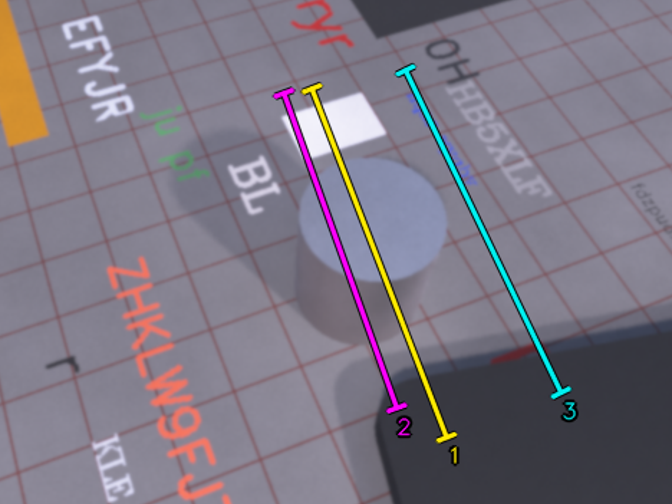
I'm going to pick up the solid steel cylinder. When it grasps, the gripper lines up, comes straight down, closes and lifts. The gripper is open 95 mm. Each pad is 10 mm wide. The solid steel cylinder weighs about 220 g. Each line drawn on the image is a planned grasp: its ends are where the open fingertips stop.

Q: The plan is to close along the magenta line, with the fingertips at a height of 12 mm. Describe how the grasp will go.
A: It's held firmly, and lifts cleanly.
